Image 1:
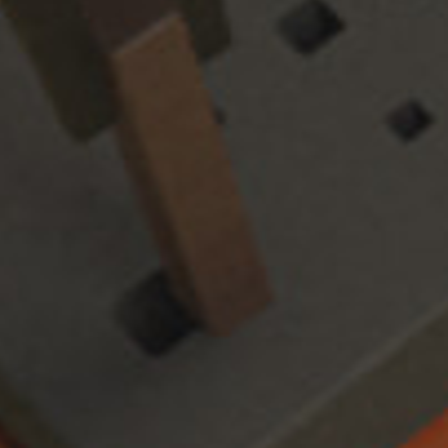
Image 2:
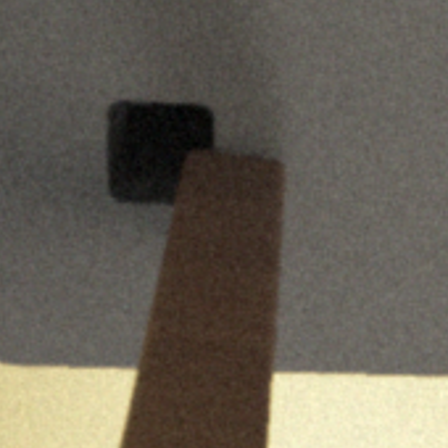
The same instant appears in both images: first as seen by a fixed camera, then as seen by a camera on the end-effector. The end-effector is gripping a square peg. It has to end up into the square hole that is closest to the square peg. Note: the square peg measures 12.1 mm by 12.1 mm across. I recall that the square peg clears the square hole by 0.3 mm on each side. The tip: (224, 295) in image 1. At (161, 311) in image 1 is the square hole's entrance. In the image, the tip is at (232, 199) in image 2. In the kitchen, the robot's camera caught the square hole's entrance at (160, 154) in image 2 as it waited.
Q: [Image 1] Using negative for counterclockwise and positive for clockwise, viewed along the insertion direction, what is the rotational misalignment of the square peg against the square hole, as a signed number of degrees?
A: +4°

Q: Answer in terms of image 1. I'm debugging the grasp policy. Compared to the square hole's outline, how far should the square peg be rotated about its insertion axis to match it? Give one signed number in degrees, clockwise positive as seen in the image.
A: -4°

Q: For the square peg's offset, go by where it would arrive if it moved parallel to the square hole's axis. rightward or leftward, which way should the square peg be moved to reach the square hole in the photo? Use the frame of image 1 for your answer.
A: leftward

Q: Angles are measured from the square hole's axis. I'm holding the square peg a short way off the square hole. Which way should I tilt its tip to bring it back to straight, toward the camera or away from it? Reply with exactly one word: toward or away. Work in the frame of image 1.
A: toward

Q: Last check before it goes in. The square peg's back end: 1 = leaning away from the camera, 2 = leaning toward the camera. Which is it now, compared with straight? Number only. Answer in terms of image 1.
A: 2
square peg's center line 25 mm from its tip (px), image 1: (196, 217)
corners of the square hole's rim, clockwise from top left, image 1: (103, 310), (168, 261), (219, 312), (154, 362)
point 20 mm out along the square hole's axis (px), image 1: (134, 239)
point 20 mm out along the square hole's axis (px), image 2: (147, 213)
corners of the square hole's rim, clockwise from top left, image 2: (105, 99), (215, 104), (213, 206), (108, 202)
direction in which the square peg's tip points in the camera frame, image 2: [-0.01, -0.53, 0.85]
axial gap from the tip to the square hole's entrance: 0.0008 m
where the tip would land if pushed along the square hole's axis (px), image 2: (232, 197)
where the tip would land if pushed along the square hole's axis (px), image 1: (225, 297)

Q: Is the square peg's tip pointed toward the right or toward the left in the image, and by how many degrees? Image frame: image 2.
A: Toward the right, 2°

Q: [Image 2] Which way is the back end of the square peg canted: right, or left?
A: It's canted left.
